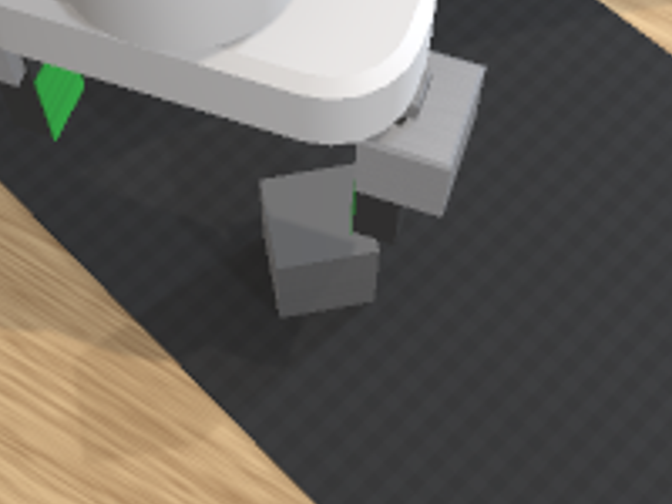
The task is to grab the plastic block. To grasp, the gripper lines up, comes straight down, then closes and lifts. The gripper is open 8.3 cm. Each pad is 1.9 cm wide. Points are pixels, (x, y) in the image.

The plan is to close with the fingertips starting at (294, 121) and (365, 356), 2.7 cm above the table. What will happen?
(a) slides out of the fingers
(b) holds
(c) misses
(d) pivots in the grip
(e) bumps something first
b
